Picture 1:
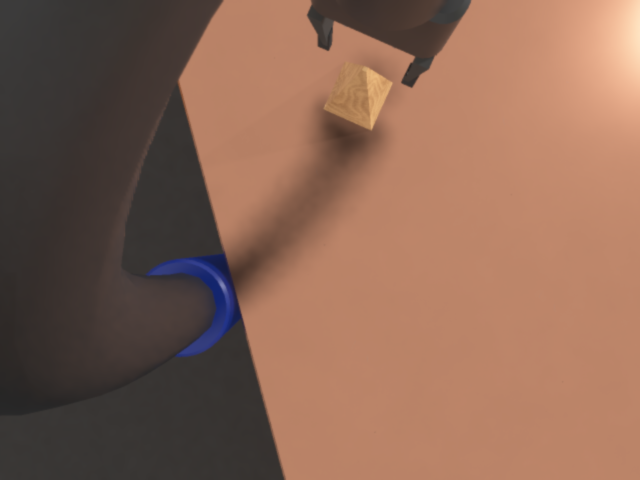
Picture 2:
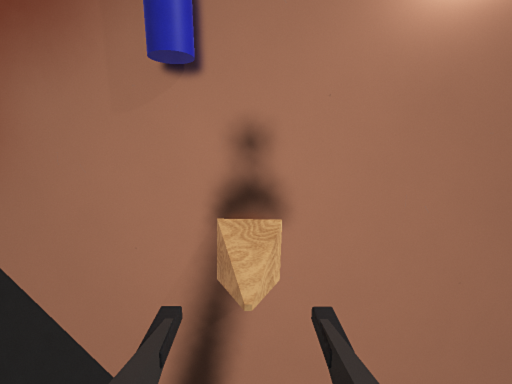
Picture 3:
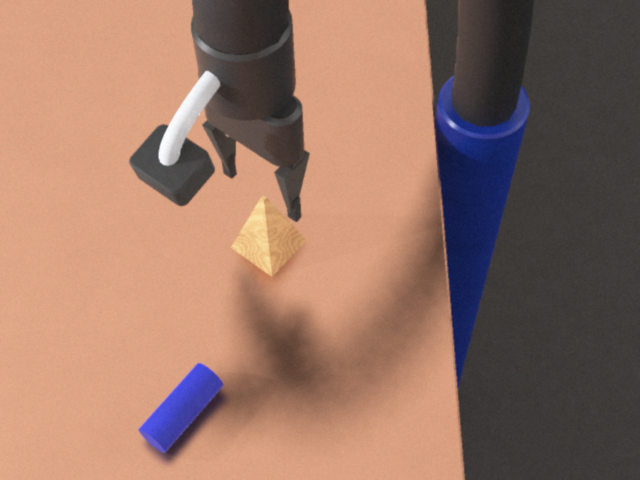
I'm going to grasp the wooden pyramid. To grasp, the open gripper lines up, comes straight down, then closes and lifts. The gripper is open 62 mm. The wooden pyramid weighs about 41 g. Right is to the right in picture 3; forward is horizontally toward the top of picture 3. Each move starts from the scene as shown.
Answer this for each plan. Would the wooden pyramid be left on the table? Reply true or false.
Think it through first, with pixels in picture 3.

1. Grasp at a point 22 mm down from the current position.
Open fingertips: (236, 191) and (290, 227)
Their height above the table: 61 mm
Way in: clear.
The fingers overlap it by 15 mm from their tips.
Width at the pads: 12 mm
Once gripped, the pads press on it about 15° from head-on.
Weight: about 41 g
Center of mass: (267, 232), 2 mm horizontally from the middle of where it's gripped
The pads can hold that.
Answer: false

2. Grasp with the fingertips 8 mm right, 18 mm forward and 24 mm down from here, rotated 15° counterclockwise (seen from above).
Open fingertips: (241, 182) and (305, 204)
Their height above the table: 59 mm
Way in: clear.
Between the pads: nothing. They close 7 mm to the side of it.
Answer: true

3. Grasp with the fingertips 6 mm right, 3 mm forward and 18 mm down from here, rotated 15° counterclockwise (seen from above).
Open fingertips: (238, 191) and (303, 214)
Their height above the table: 65 mm
Way in: clear.
The fingers overlap it by 11 mm from their tips.
Width at the pads: 11 mm
Once gripped, the pads press on it about 20° from head-on.
Weight: about 41 g
Center of mass: (267, 232), 3 mm horizontally from the middle of where it's gripped
The pads can hold that.
Answer: false

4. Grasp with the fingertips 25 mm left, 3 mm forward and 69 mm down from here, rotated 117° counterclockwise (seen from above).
Open fingertips: (231, 263) and (247, 207)
Their height above the table: 14 mm
Way in: clear.
The fingers overlap it by 9 mm from their tips.
They meet a corner or a slope.
That's too steep for friction to hold.
Answer: true

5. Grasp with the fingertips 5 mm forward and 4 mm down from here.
Open fingertips: (235, 175) and (290, 211)
Their height above the table: 78 mm
Way in: clear.
Between the pads: nothing. They close 3 mm short of it.
Answer: true

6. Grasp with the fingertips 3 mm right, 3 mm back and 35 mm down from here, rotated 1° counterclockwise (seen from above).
Open fingertips: (241, 202) and (295, 238)
Their height above the table: 47 mm
Way in: clear.
The fingers overlap it by 28 mm from their tips.
Width at the pads: 20 mm
Once gripped, the pads press on it about 15° from head-on.
Weight: about 41 g
Center of mass: (267, 232), 2 mm horizontally from the middle of where it's gripped
The pads can hold that.
Answer: false
